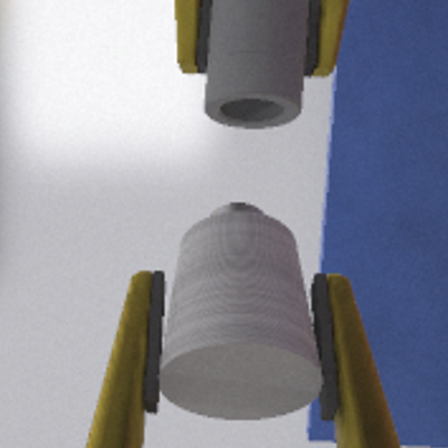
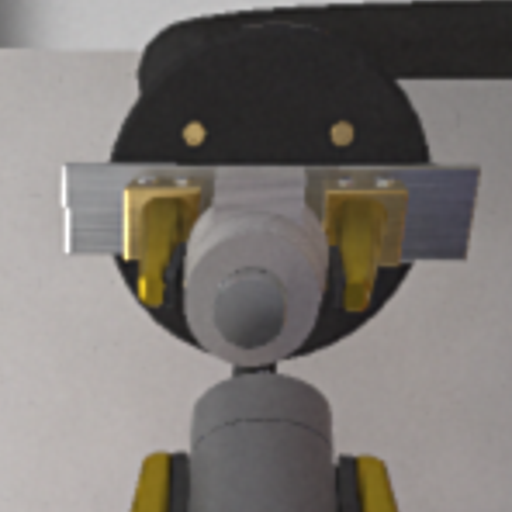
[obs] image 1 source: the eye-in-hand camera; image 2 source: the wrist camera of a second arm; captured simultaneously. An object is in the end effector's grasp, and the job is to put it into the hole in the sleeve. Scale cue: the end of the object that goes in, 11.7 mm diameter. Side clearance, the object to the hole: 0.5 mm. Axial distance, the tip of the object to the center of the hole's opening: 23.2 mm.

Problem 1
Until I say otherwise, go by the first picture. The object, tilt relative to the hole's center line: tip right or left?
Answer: left
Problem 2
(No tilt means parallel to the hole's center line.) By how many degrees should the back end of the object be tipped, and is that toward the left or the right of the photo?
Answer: 4°, toward the left.
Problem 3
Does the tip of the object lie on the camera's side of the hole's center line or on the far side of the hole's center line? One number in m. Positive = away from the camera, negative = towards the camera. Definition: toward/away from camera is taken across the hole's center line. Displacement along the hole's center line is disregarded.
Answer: -0.0032
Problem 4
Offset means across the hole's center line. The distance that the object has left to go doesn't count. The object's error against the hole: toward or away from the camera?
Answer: Toward
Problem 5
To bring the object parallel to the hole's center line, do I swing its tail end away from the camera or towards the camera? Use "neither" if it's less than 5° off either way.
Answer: away
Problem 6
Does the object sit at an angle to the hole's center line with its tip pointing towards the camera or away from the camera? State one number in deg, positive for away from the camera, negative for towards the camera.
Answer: 29
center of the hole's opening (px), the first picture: (251, 112)
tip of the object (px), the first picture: (236, 222)
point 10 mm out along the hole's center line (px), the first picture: (248, 161)
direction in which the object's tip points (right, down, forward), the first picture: [0.09, -0.83, 0.55]
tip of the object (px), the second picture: (249, 314)
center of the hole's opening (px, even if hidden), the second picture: (260, 417)
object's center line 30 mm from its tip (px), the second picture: (255, 269)
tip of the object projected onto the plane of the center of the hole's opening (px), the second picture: (249, 431)
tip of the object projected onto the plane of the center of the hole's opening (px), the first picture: (245, 106)
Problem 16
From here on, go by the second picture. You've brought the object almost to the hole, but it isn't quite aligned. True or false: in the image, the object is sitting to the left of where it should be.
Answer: True
